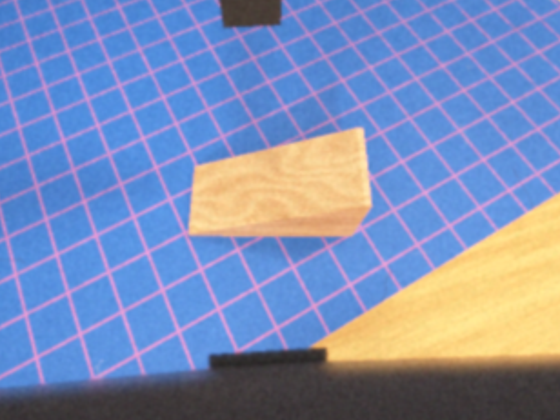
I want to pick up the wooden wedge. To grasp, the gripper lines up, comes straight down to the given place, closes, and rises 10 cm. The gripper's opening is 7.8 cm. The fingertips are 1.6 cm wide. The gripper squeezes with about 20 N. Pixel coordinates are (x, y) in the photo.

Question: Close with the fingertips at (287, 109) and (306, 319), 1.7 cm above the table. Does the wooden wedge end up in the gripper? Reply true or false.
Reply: true
